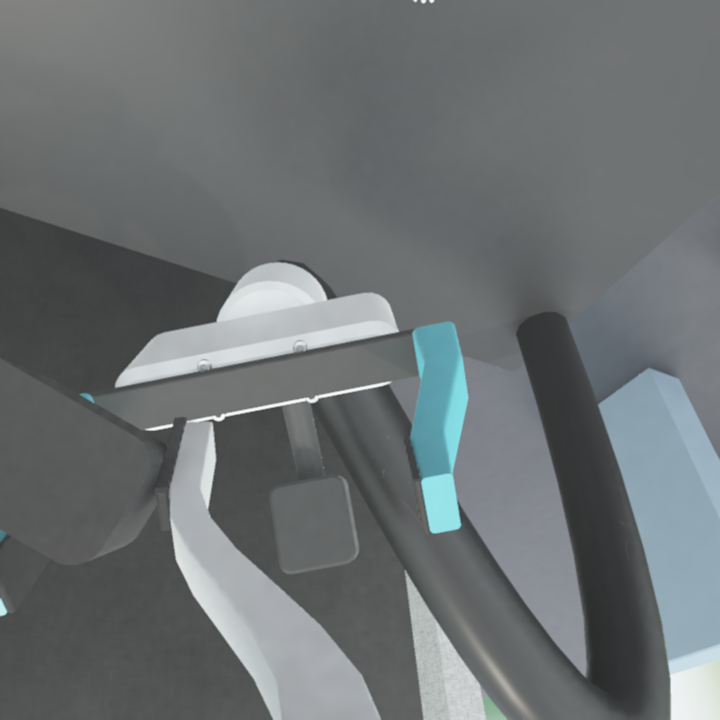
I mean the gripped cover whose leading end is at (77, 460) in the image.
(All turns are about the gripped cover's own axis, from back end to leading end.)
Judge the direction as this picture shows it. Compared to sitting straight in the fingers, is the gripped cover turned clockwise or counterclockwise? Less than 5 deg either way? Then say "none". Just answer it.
Clockwise

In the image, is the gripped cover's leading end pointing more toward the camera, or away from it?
Away

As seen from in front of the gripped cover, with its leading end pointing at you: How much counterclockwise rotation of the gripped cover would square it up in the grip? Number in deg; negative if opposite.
-31

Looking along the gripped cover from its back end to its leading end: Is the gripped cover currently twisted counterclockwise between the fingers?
No
